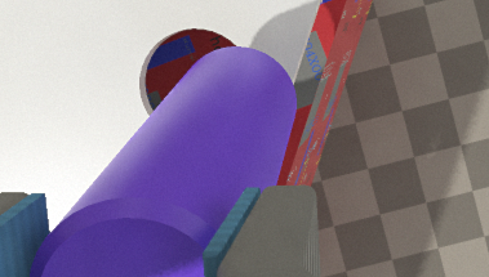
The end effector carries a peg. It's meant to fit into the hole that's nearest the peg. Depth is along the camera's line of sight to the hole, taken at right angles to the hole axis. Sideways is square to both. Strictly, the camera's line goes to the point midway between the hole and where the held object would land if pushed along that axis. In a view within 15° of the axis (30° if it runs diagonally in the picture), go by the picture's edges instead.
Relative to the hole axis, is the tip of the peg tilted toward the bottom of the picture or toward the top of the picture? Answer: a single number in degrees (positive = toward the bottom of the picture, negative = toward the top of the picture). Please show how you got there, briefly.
Tip at (239, 100)
50 mm back along its center line: (200, 175)
If it were straight, that would be at (173, 136)
The difference has a component of 46.7 px toward the bottom of the picture
At about 5.35 px/mm, that's 46.7 / 5.35 = 8.7 mm
Its tail end leans asin(8.7 / 50) = 10° that way, so its tip points toward the top of the picture
=> -10
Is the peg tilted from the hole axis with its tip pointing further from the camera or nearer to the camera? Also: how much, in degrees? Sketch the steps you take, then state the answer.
Tip at (239, 100)
50 mm back along its center line: (200, 175)
If it were straight, that would be at (173, 136)
The difference has a component of 5.2 px nearer to the camera
At about 5.3 px/mm, that's 5.2 / 5.3 = 1.0 mm
Its tail end leans asin(1.0 / 50) = 1° that way, so its tip points further from the camera
=> 1 degree further
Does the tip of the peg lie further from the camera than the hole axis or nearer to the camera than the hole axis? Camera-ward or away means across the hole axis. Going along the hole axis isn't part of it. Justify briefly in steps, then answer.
Tip at (239, 100), hole at (196, 85)
Gap along the axis ≈ 16.0 mm
Pushed straight in, it lands at (254, 92)
Its miss has a component of 49.7 px nearer to the camera
Scale that way ≈ 3.71 px/mm
Offset = 49.7 / 3.71 = 13.4 mm
=> Nearer
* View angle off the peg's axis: 18 degrees
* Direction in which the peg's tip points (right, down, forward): [-0.09, -0.22, 0.97]
